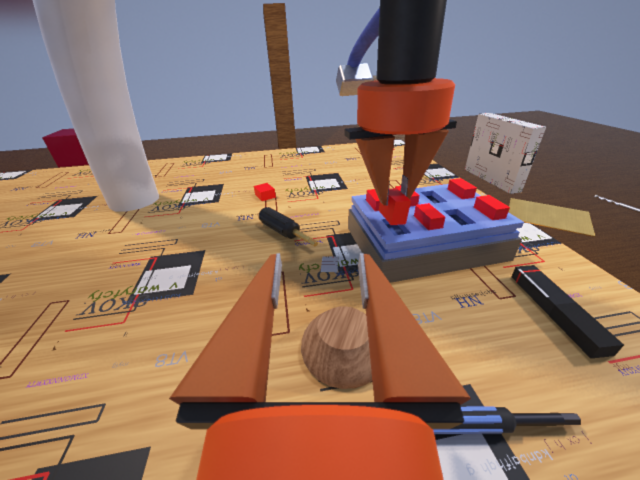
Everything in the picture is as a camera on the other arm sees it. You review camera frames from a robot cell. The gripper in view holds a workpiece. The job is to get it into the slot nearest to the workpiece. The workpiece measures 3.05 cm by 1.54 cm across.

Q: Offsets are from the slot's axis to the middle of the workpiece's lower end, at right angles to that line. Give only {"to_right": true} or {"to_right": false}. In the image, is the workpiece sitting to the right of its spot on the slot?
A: {"to_right": false}
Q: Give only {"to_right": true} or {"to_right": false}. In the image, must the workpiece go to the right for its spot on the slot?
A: {"to_right": true}
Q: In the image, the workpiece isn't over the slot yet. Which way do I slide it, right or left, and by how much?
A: Right, 5 mm
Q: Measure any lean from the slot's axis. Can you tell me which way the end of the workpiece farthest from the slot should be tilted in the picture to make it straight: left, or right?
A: Left
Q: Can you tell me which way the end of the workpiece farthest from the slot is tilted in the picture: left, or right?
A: Right
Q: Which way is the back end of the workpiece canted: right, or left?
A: It's canted right.
